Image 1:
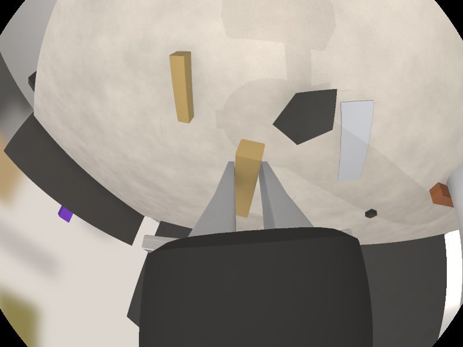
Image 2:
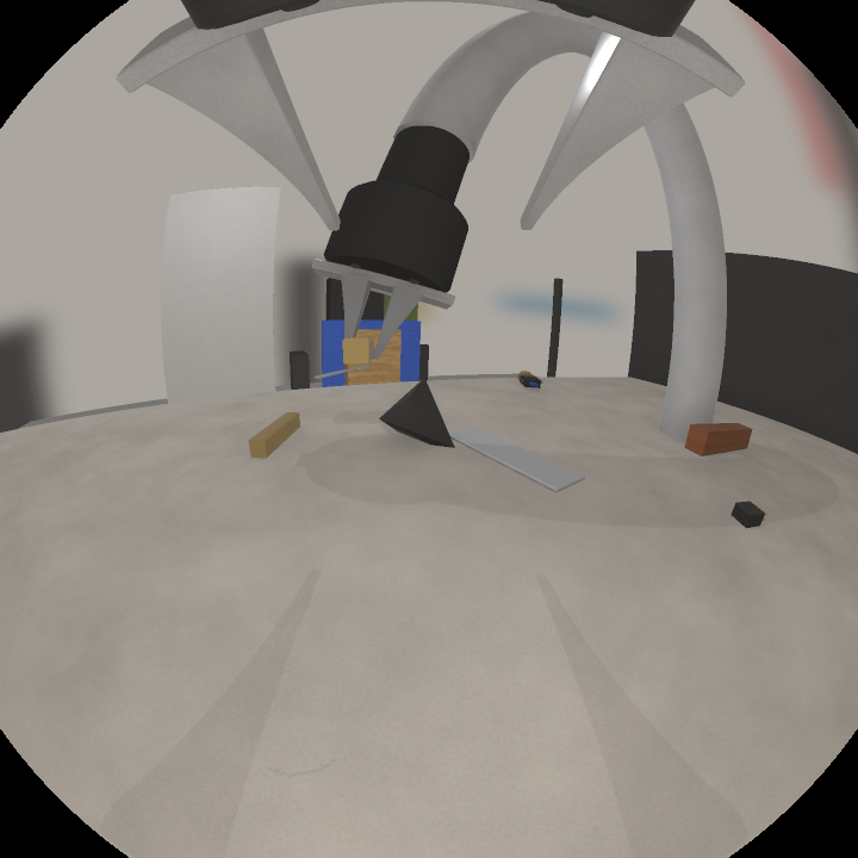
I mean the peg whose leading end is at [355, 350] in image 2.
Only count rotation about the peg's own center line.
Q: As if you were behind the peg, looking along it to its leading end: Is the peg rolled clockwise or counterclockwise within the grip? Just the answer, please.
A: clockwise
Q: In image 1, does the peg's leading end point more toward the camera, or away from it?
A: away
